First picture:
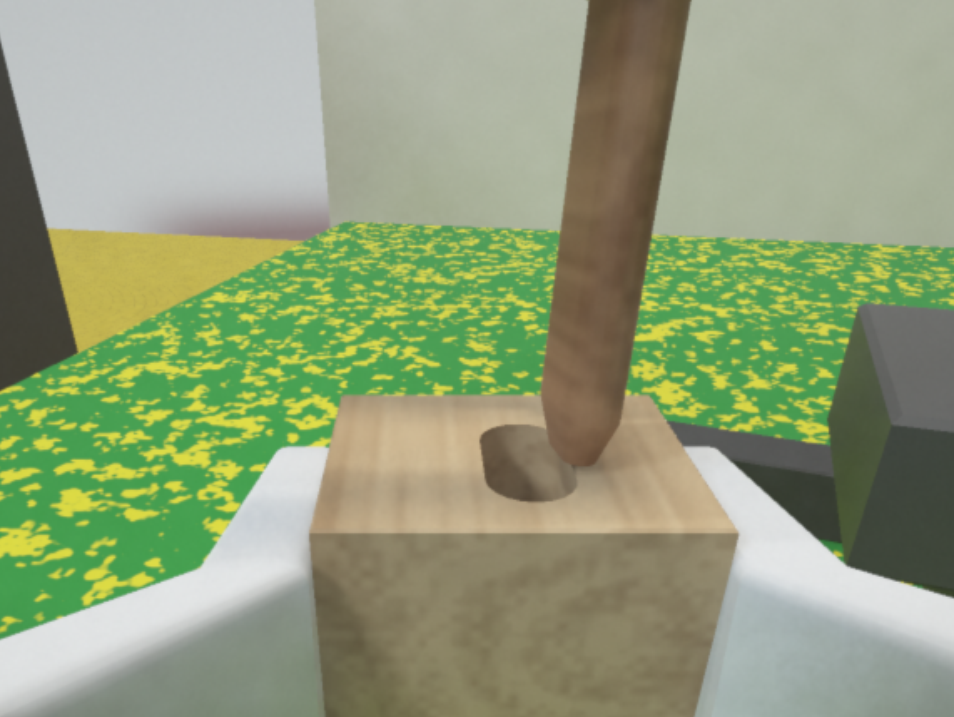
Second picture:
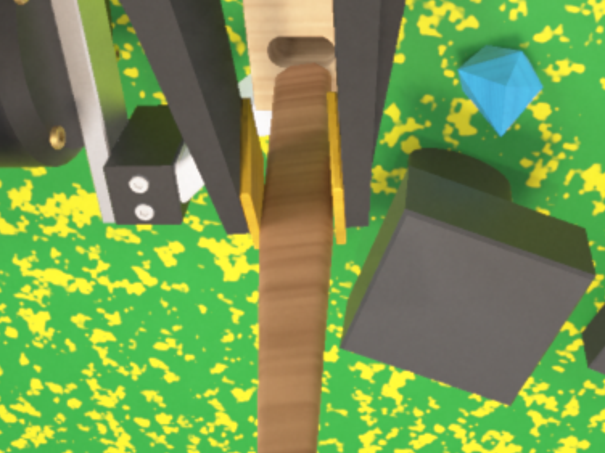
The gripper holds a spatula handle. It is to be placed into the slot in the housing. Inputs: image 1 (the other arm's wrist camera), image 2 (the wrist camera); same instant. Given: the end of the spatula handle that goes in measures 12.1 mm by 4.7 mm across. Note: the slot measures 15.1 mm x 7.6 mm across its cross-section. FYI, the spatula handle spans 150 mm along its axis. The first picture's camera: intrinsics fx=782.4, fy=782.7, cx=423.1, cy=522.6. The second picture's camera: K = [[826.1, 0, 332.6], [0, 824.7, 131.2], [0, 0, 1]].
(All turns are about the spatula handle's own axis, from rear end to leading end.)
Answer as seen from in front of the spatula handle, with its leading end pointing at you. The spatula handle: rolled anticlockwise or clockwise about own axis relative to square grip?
Clockwise
